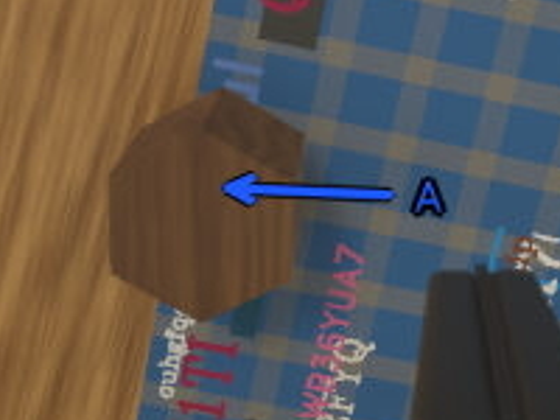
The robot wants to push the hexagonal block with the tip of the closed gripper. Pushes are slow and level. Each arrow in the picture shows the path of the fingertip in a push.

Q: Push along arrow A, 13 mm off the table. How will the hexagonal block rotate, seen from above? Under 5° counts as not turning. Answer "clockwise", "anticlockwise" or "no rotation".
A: no rotation
